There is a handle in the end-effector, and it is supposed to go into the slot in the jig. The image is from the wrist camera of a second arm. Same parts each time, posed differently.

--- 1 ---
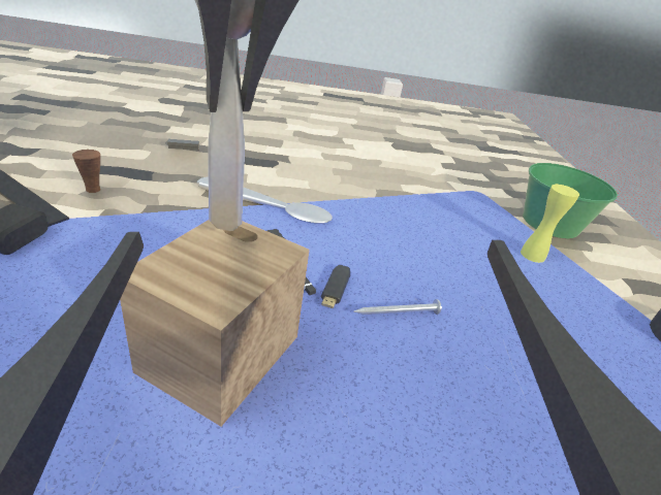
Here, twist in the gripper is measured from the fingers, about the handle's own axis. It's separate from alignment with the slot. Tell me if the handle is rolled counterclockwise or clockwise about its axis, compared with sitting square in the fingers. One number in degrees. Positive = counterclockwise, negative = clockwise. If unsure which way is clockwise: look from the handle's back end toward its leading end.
-31
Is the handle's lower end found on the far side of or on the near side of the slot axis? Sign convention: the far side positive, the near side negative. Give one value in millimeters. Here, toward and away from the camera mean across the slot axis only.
-9.1
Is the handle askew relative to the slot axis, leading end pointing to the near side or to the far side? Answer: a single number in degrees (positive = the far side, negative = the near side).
0
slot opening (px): [240, 233]
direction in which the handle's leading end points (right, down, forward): [-0.15, 0.82, 0.56]

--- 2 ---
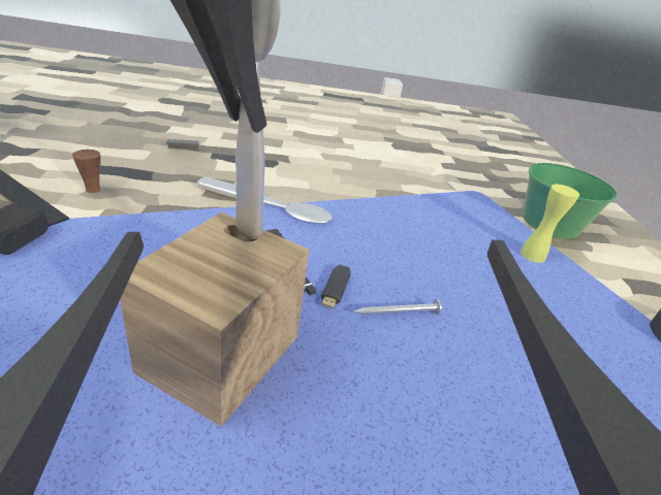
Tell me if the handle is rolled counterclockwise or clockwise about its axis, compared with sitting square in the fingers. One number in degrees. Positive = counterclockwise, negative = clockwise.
6
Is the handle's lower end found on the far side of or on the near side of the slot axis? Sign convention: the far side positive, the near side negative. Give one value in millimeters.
-1.9
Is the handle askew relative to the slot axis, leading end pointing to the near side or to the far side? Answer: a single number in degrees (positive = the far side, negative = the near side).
-1
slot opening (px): [240, 233]
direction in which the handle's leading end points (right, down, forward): [-0.11, 0.83, 0.55]

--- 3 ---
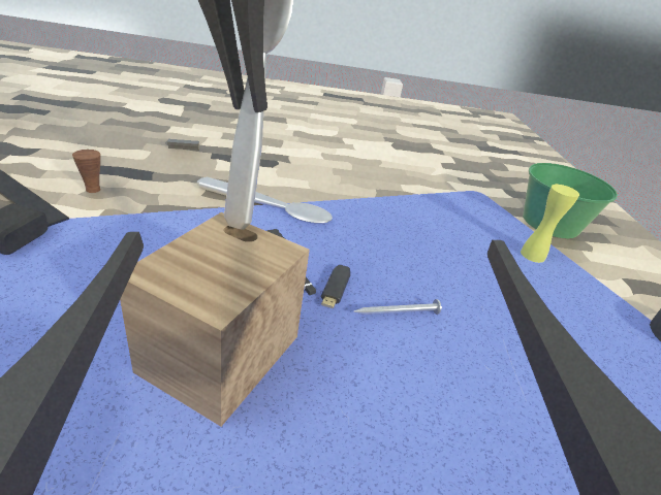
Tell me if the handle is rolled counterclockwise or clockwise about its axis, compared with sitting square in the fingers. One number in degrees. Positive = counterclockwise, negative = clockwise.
12
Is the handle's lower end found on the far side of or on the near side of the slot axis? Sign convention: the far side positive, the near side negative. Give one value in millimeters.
1.7
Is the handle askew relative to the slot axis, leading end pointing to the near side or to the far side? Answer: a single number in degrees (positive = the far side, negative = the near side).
-20
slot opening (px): [240, 233]
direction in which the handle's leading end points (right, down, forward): [-0.18, 0.96, 0.23]

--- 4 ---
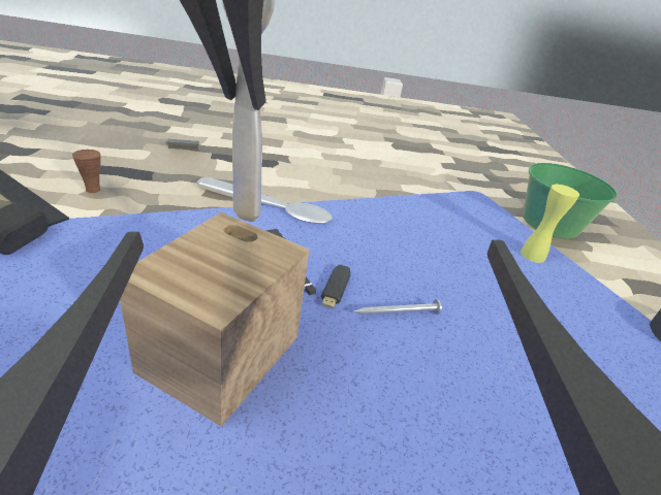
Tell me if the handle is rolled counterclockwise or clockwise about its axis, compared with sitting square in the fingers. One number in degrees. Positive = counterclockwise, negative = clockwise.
-1
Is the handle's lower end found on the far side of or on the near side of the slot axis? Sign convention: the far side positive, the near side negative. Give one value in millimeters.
4.2
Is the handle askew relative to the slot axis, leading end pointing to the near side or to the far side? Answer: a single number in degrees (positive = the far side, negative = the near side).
-8
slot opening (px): [240, 233]
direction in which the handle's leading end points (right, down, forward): [-0.09, 0.89, 0.46]
